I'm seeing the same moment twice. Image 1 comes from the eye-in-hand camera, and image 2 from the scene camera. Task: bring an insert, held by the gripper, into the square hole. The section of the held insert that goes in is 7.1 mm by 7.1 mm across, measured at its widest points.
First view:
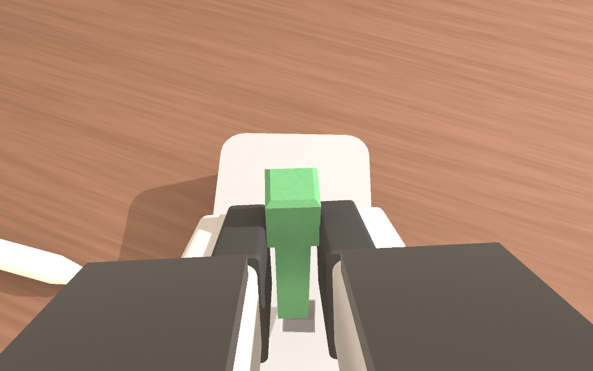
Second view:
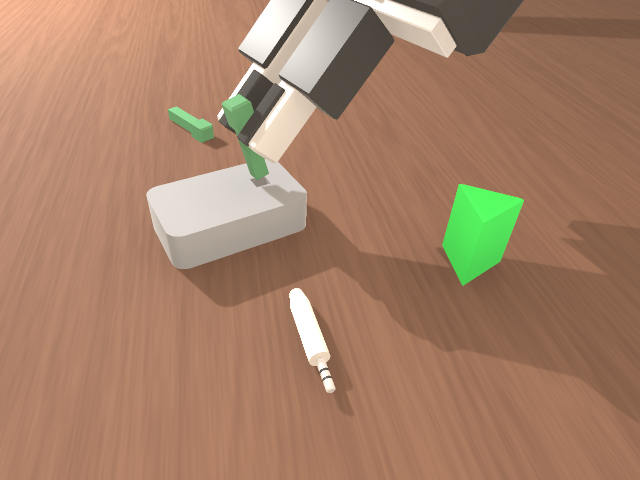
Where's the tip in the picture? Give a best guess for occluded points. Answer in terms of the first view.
(292, 305)
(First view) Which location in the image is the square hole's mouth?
(298, 315)
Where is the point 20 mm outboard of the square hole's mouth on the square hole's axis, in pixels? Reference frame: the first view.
(297, 288)
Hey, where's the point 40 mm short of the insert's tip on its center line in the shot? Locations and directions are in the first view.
(292, 191)
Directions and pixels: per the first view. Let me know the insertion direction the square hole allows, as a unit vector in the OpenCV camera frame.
[0.01, 0.50, 0.87]
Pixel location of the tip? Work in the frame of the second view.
(259, 174)
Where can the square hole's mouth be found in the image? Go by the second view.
(260, 181)
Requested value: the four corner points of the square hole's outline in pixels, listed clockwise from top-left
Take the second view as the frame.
(250, 179), (264, 175), (271, 182), (256, 186)
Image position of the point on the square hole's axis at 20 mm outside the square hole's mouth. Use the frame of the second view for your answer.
(259, 146)
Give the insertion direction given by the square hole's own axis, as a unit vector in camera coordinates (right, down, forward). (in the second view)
[-0.04, 0.77, 0.64]
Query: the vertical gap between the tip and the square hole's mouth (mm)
5.0 mm
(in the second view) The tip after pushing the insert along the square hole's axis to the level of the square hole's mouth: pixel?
(260, 182)
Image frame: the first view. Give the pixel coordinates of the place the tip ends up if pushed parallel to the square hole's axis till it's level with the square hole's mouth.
(292, 311)
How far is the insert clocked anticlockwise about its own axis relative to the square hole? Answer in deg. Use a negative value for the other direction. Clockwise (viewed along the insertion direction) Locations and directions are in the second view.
5
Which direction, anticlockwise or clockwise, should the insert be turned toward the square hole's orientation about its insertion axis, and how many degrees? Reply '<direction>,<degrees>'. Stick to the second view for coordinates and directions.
clockwise,5
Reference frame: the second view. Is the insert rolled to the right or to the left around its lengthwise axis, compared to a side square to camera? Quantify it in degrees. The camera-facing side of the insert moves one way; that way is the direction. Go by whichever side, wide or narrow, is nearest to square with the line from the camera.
Unclear from this view: probably between 1° left and 30° right. A closer look or another angle would help.
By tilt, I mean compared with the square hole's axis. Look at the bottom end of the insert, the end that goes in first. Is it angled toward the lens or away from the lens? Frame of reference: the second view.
away
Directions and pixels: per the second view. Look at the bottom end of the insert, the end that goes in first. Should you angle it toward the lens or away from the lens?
toward
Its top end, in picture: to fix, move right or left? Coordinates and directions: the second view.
right
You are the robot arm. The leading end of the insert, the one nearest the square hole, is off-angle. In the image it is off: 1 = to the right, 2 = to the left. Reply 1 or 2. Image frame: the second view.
1
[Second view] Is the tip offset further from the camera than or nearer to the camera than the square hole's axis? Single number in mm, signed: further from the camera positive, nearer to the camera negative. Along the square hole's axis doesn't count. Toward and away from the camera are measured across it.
-1.6
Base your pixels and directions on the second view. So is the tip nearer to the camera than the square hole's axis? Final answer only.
Yes
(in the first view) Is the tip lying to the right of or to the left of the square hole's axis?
Left
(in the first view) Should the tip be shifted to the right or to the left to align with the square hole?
Right
